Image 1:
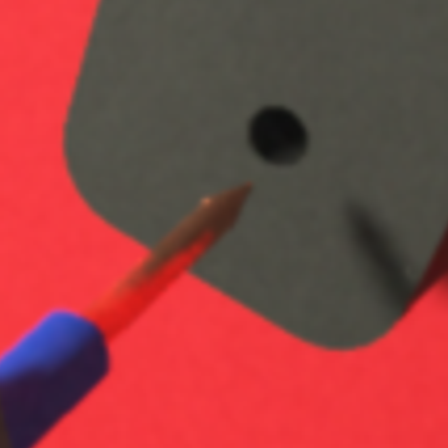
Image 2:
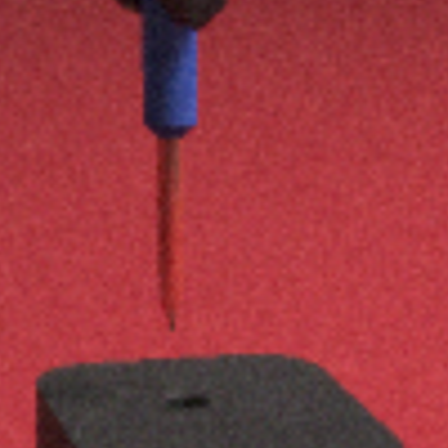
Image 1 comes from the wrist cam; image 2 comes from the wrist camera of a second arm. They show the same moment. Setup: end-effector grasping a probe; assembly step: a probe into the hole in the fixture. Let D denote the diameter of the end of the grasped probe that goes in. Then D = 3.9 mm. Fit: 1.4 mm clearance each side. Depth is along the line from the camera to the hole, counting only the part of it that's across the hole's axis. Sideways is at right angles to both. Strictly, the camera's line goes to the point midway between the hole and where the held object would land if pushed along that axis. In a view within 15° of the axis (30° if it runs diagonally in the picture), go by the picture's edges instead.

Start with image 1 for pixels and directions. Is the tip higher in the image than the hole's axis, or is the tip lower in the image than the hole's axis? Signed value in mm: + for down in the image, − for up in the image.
2.0

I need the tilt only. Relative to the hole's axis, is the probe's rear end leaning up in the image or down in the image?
Down

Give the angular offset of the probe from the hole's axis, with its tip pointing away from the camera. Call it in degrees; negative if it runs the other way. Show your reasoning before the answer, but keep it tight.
If it were straight, the probe would be seen about 36° from end-on
It's seen about 44° from end-on
Its rear end leans 44 - 36 = 8° away from the camera, so its tip points towards the camera
So: -8
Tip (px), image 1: [250, 184]
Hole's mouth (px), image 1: [277, 138]
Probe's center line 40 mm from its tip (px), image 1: [14, 404]
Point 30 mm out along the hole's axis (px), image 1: [133, 252]
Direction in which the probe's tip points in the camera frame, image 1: [0.63, -0.59, 0.51]
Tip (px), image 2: [171, 331]
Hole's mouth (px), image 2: [185, 400]
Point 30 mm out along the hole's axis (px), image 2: [188, 204]
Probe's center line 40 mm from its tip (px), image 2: [169, 59]
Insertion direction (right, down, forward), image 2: [0.01, 0.98, 0.22]
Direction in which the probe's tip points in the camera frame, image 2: [0.01, 1.00, 0.07]
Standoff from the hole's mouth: 11.1 mm
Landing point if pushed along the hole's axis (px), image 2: [170, 402]
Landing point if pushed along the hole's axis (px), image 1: [299, 144]
